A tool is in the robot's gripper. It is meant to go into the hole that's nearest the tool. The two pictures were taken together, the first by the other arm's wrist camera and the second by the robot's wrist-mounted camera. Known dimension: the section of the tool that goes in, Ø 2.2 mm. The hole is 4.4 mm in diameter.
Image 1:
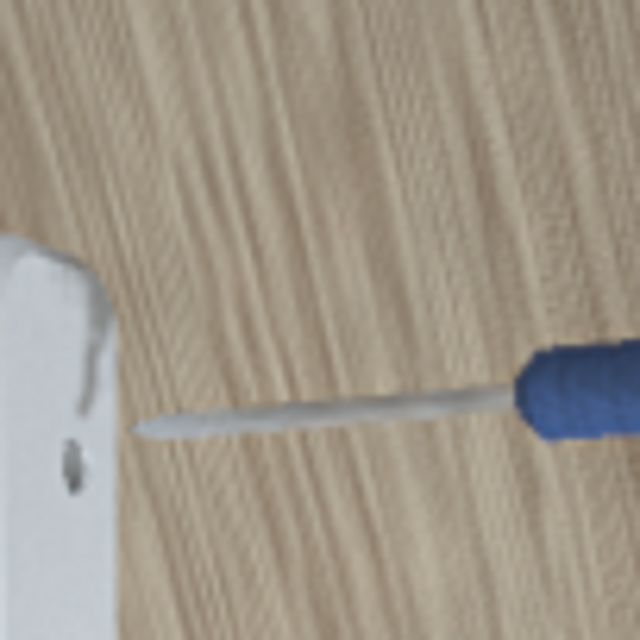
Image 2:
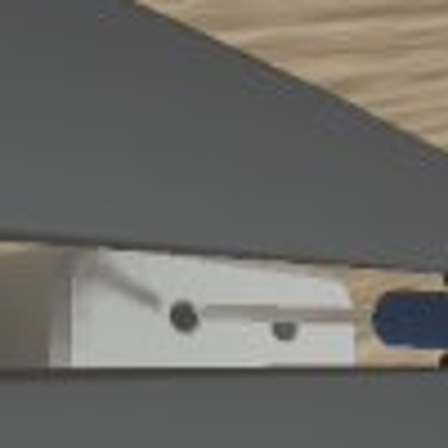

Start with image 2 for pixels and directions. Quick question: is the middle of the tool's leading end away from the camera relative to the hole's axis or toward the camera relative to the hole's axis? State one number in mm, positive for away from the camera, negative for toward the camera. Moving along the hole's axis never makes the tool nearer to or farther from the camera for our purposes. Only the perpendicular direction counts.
-2.8
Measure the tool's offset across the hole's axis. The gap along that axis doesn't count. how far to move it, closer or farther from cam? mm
farther, 2.8 mm
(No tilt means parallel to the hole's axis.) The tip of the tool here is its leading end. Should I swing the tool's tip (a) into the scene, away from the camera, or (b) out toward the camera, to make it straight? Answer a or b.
b
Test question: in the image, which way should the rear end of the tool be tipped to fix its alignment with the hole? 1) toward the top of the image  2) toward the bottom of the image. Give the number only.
1
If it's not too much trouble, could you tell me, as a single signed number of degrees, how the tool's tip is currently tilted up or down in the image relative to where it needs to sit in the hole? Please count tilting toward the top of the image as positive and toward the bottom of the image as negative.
+7°
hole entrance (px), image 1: [76, 465]
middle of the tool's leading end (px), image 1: [129, 430]
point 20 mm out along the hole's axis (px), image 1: [311, 463]
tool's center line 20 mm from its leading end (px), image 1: [353, 411]
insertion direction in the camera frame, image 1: [-0.99, 0.00, 0.15]
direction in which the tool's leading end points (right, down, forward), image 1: [-0.96, 0.06, 0.29]
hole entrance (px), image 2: [186, 315]
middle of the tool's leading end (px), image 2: [193, 311]
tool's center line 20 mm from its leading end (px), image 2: [302, 315]
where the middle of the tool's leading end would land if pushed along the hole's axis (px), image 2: [167, 315]
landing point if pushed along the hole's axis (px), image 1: [76, 430]
